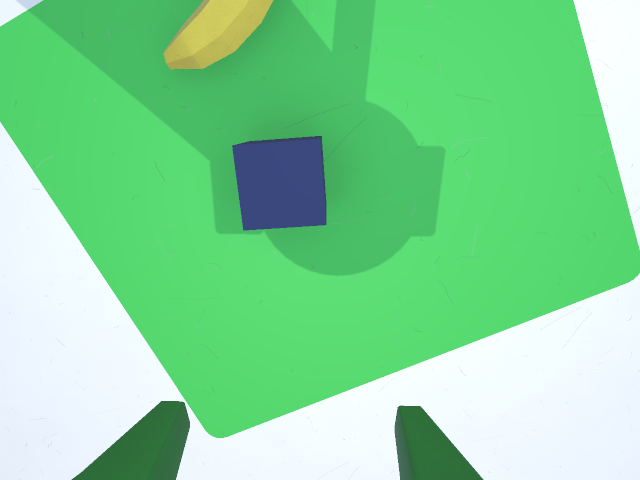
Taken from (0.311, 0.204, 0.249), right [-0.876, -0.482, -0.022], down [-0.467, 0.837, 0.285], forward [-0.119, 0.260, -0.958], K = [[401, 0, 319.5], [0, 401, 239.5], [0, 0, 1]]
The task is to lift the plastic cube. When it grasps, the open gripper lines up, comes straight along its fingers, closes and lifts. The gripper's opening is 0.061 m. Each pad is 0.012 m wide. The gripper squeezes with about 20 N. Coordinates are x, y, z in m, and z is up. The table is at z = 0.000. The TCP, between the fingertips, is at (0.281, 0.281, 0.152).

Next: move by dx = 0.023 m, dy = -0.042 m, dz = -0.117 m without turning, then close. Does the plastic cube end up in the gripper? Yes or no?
No
